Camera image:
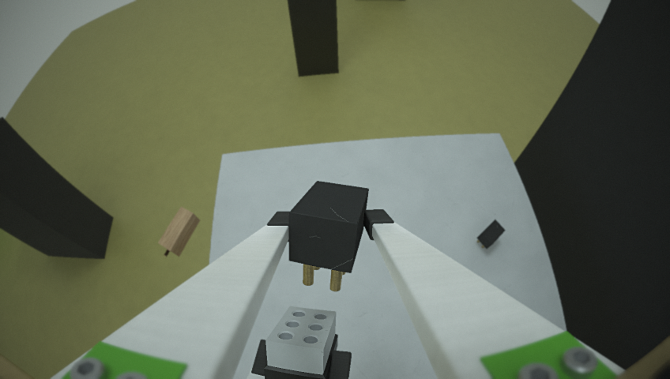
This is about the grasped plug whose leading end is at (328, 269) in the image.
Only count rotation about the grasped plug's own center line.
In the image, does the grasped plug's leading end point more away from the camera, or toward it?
Away
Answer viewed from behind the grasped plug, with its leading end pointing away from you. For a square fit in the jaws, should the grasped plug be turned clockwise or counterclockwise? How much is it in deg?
14 deg counterclockwise
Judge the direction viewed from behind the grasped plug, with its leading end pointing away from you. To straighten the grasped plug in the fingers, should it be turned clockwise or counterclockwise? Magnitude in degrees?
14 deg counterclockwise
